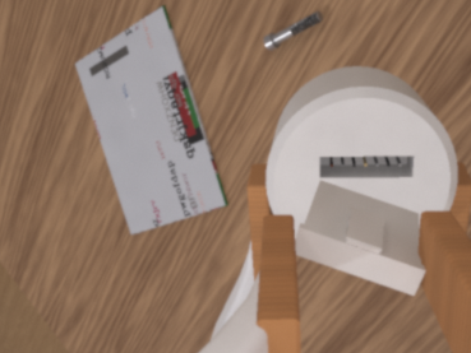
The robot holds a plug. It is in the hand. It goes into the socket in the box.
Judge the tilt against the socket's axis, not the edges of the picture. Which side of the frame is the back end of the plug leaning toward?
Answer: Left
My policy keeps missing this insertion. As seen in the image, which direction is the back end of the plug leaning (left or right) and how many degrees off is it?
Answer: Left, 7 degrees
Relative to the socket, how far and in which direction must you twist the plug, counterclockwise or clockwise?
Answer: Twist it 18° counterclockwise.
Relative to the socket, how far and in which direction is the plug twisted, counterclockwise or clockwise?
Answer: It's twisted 18° clockwise.
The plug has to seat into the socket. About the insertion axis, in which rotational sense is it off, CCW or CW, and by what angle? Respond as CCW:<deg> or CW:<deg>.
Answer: CW:18
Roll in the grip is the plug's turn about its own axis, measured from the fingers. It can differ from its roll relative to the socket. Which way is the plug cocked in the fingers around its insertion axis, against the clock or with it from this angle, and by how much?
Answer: With the clock, 17°
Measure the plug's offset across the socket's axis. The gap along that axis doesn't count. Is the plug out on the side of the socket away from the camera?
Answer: Yes
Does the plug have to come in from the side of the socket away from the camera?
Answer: Yes
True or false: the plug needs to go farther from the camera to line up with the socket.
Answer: False
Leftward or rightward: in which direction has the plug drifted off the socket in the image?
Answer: Leftward
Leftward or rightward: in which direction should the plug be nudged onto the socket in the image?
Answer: Rightward
